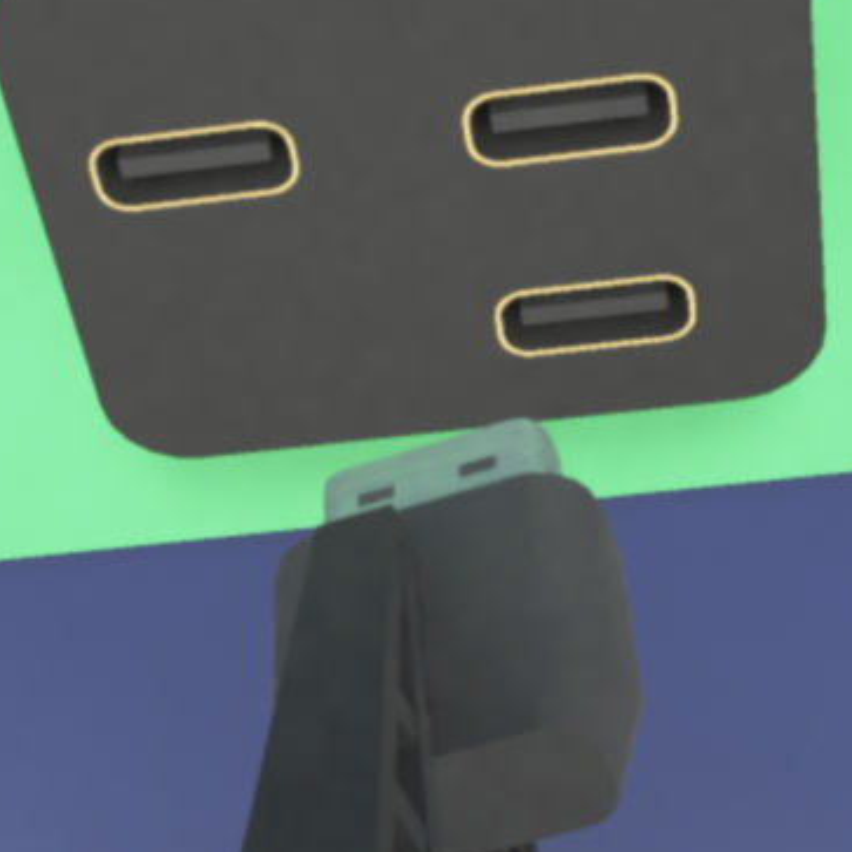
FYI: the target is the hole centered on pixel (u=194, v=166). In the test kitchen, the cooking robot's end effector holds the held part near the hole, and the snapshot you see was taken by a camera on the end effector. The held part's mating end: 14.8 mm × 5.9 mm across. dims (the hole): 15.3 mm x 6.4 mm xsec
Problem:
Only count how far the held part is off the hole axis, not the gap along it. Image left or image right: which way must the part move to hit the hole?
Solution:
Image left

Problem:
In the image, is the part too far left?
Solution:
No

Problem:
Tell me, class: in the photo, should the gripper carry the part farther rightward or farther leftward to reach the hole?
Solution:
It should carry it farther leftward.

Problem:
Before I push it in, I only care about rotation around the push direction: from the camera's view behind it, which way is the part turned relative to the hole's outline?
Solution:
Counterclockwise

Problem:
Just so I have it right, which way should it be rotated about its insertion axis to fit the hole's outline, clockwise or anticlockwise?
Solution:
Clockwise

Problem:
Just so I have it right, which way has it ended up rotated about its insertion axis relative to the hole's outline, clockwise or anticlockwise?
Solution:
Anticlockwise

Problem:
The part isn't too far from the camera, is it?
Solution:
No, it isn't.

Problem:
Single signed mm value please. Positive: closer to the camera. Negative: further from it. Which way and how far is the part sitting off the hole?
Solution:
4.8

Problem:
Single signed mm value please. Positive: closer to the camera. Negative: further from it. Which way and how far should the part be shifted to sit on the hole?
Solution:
-4.8

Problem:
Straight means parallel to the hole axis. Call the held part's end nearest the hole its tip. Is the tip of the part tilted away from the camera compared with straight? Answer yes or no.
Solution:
yes

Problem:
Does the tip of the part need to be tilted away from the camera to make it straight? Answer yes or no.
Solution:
no

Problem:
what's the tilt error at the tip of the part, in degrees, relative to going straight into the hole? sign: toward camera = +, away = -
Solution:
-2°
